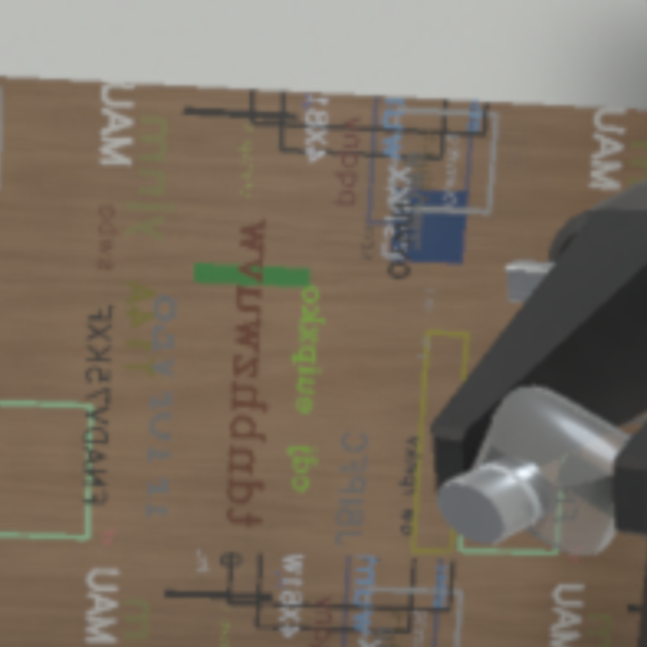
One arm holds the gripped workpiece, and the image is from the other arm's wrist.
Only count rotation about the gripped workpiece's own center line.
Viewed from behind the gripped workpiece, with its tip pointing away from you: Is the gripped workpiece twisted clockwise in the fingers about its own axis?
no
